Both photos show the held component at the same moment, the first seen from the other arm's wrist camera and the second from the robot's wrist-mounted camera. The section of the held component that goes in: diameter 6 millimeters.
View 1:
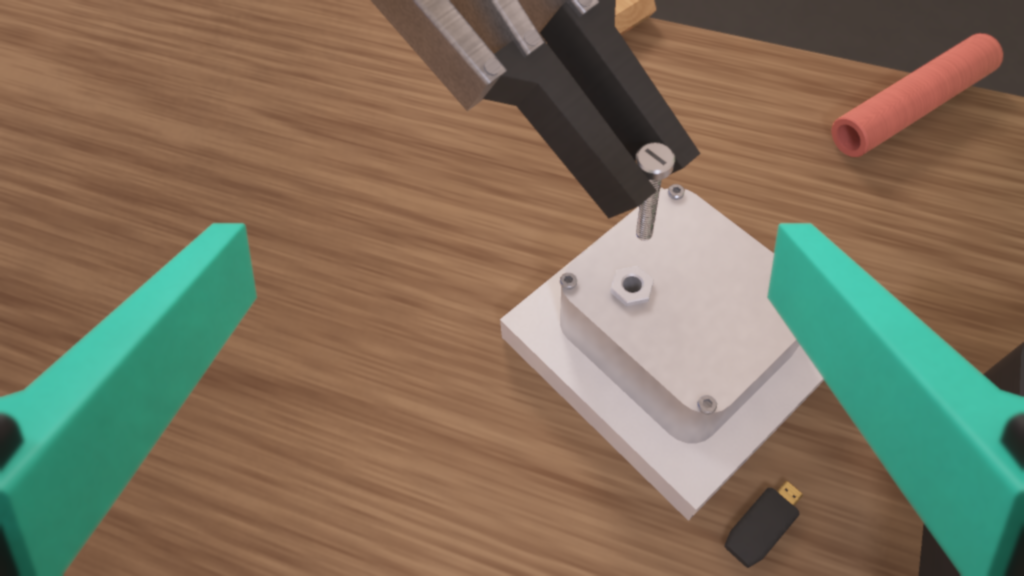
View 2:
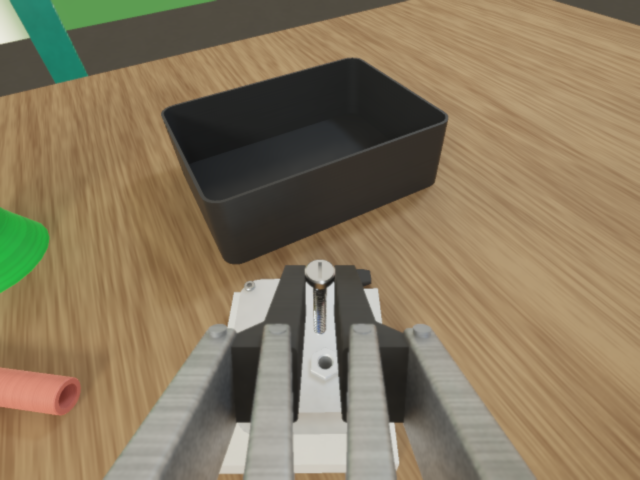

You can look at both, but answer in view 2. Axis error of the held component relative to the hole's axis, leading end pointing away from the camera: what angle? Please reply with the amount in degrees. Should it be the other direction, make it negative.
0

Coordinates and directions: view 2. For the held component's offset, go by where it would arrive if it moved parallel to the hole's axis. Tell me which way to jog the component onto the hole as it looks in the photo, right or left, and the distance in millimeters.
Right, 1 millimeter

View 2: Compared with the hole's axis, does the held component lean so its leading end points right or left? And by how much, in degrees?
Left, 3 degrees

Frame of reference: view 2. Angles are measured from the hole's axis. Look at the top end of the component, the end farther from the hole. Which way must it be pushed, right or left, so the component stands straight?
Left
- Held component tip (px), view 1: (644, 234)
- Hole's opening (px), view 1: (632, 283)
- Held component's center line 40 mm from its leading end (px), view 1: (654, 163)
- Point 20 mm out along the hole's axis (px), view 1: (638, 255)
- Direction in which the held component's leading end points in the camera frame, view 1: [0.07, 0.47, 0.88]
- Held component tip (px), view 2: (320, 329)
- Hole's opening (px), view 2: (325, 361)
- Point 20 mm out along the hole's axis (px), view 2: (323, 343)
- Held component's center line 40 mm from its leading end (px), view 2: (320, 275)
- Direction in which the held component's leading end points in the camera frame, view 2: [0.00, 0.68, 0.73]
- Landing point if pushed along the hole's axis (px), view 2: (323, 362)
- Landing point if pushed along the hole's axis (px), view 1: (634, 281)
